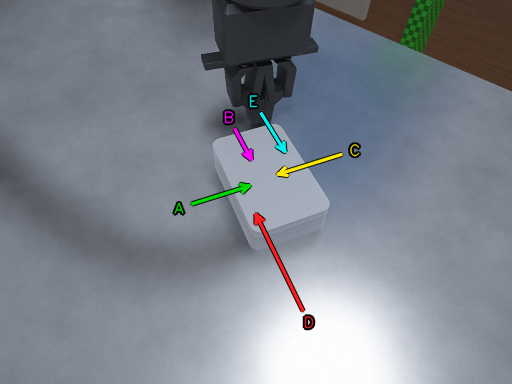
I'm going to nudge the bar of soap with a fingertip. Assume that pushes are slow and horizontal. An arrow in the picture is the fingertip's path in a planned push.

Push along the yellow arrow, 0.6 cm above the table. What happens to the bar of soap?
It slides, and turns counterclockwise by about 10° (seen from above).
